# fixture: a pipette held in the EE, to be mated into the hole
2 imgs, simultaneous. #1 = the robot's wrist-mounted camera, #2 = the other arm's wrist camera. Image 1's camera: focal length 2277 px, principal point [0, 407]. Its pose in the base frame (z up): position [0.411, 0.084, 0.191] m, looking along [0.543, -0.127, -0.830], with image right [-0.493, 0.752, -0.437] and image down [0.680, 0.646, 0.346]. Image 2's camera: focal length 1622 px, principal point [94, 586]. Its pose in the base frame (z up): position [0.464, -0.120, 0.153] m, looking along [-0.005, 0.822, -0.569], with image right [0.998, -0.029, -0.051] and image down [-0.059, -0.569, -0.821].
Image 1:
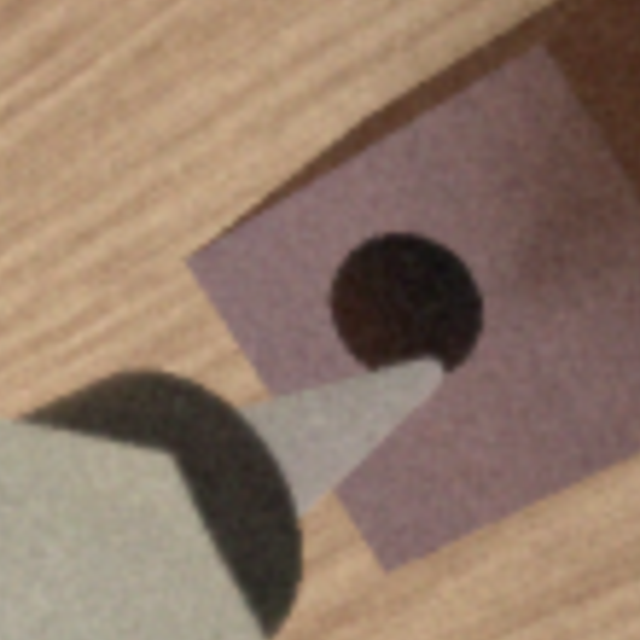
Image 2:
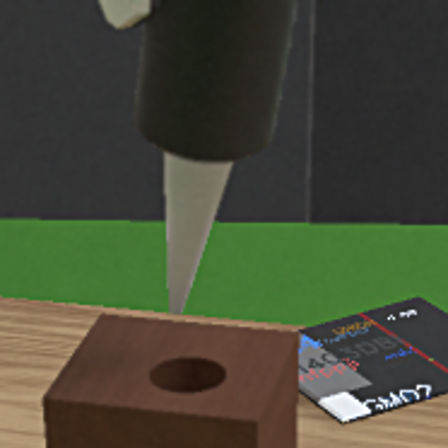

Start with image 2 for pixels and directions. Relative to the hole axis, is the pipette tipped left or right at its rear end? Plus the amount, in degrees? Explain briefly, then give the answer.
Tip at [175, 310]
30 mm back along its center line: [205, 114]
If it were straight, that would be at [170, 93]
The difference has a component of 34.0 px right
At about 7.95 px/mm, that's 34.0 / 7.95 = 4.3 mm
Its rear end leans asin(4.3 / 30) = 8° that way, so its tip points left
Answer: right, 8°
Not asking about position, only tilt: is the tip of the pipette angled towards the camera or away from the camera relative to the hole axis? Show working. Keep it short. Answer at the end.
If it were straight, the pipette would be seen about 65° from end-on
It's seen about 54° from end-on
Its rear end leans 65 - 54 = 11° towards the camera, so its tip points away from the camera
Answer: away
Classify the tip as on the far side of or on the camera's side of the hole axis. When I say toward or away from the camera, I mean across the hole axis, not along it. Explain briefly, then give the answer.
Image 2: tip at [175, 310], hole at [187, 374]
Image 1: tip at [430, 372], hole at [405, 308]
Let g be the gap along the axis, d the offset away from image 2's camera, and s the offset to the right in image 2
s ≈ -1.5 mm
In image 2 it looks 8.7 mm out along the axis: 0.89 g + 0.46 d = 8.7
In image 1 it looks 4.0 mm across the axis (right is positive): 1.0 d - 0.01 s = 4.0
Solving: g = 7.7 mm, d = 4.0 mm
Answer: far side
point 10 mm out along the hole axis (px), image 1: [360, 356]
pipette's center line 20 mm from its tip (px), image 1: [258, 469]
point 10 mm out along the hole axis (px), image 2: [186, 308]
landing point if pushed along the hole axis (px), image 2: [176, 361]
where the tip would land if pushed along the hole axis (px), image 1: [462, 334]
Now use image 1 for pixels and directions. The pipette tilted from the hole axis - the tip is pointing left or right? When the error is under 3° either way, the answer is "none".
right
